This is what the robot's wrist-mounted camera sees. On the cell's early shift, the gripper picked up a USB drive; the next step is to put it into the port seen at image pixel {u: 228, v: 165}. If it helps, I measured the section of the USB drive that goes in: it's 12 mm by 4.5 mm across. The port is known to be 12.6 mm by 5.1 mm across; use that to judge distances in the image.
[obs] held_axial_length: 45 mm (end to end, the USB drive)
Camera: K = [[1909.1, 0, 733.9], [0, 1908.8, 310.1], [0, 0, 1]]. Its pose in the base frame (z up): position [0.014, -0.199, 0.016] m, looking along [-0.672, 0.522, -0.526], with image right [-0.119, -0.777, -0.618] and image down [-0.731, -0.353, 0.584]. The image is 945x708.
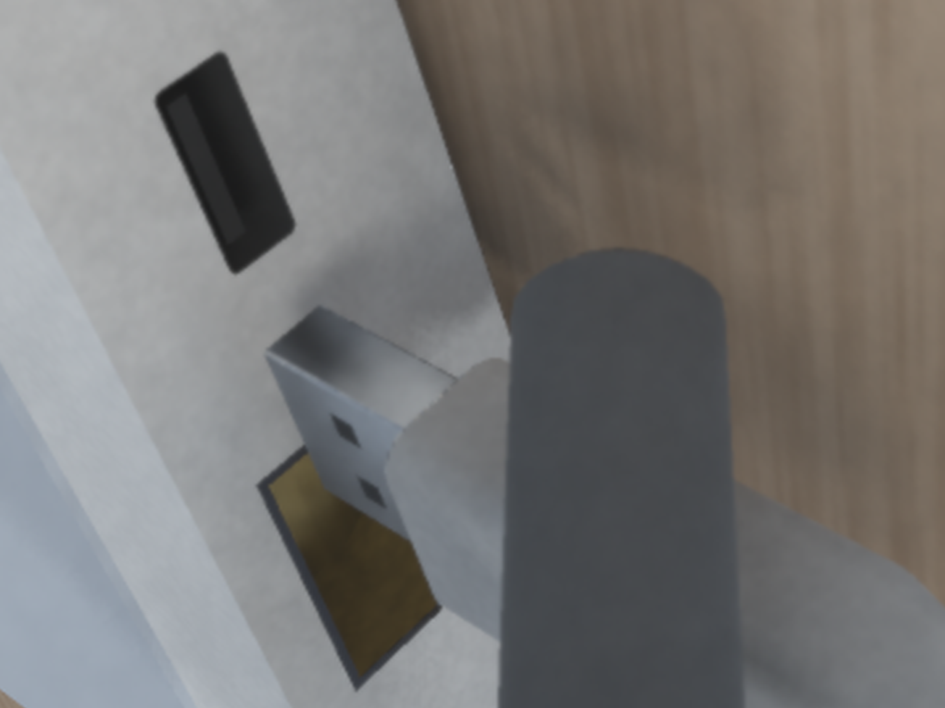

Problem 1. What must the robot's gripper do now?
Swing the USB drive's tail end 3 degrees up in the image and 4 degrees closer to the camera, pivoting on its tip. Twist it 2 degrees clockwise, as seen from its tail end. Move the USB drive 9.8 mm up in the image and 9.8 mm closer to the camera. Then slide it straight in.

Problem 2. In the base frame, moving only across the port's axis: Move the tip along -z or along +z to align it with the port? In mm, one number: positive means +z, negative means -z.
-2.7

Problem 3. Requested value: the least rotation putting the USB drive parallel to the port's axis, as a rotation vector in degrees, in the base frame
[0, 0, 4]

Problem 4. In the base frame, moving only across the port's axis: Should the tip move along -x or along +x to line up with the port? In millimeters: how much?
13.6 mm +x

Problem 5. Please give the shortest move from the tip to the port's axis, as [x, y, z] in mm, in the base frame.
[13.6, 1.1, -2.7]

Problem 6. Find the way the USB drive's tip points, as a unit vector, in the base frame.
[0.00, 1.00, 0.00]

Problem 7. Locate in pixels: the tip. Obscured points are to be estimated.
(321, 398)

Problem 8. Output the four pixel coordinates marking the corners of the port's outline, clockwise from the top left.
(150, 96), (223, 47), (298, 228), (232, 278)

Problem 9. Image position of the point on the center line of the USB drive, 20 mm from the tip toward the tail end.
(571, 541)

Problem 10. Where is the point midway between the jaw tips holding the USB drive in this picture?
(620, 491)

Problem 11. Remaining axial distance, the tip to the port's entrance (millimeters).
4.4 mm

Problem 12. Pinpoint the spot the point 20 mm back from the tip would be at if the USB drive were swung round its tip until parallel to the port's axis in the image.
(566, 520)

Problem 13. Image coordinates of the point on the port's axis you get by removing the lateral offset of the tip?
(278, 186)

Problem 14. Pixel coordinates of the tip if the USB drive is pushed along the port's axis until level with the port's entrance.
(273, 374)
